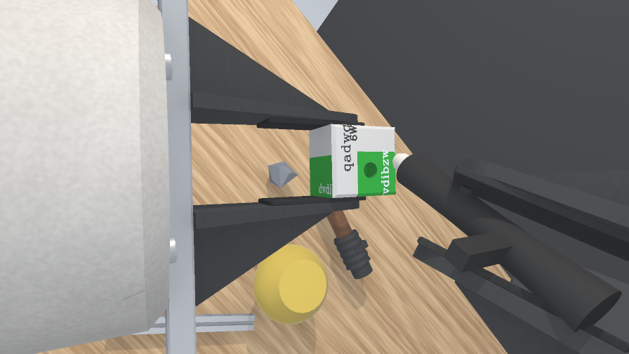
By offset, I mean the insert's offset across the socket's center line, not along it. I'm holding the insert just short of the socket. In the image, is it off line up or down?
up

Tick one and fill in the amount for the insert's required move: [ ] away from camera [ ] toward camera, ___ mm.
Away from camera, 4.5 mm

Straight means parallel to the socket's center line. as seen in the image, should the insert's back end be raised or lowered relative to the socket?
it should be raised.

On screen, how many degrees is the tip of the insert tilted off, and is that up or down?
30°, up
